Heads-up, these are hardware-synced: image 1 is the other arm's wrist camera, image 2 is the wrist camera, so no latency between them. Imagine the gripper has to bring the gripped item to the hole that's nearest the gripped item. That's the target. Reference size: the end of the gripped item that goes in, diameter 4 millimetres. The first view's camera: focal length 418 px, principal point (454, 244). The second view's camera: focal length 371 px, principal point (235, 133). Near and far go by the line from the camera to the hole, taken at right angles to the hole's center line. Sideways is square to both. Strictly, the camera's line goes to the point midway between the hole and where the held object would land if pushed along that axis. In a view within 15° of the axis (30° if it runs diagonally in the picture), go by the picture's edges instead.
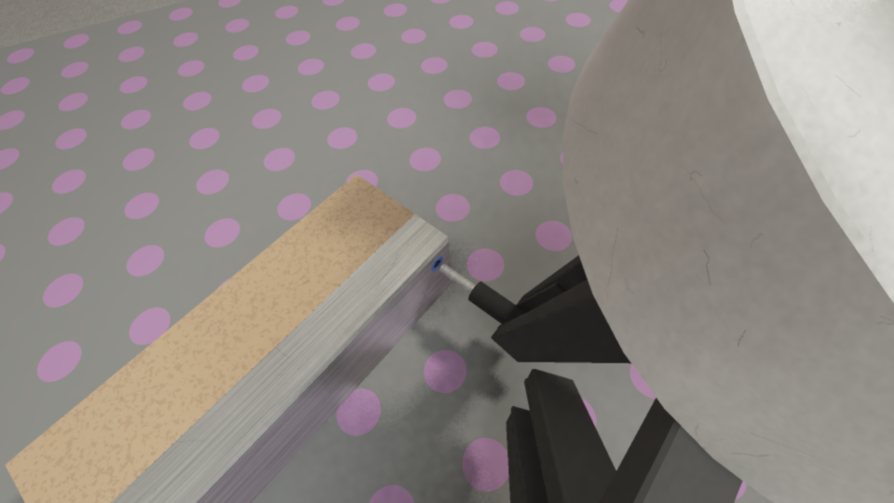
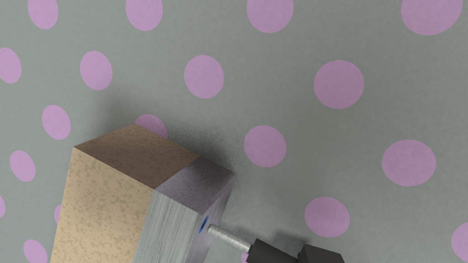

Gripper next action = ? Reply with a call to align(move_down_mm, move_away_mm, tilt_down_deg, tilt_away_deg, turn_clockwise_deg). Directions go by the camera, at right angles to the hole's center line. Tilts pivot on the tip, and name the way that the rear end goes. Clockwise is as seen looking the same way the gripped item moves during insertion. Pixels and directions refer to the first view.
align(-0.1, 0.1, 1, 0, 0)
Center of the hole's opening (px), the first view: (437, 263)
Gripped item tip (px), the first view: (441, 267)
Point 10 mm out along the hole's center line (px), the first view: (455, 277)
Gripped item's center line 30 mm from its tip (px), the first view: (499, 307)
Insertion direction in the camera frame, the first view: [-0.77, -0.53, 0.36]
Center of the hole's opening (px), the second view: (203, 224)
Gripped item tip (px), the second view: (208, 227)
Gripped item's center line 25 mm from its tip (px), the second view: (268, 258)
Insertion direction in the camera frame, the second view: [-0.89, -0.41, 0.21]
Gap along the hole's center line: 2 mm
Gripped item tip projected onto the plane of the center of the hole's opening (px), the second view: (203, 224)
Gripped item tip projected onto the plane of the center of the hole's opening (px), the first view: (436, 264)

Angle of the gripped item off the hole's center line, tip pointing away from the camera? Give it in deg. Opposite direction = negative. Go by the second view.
1
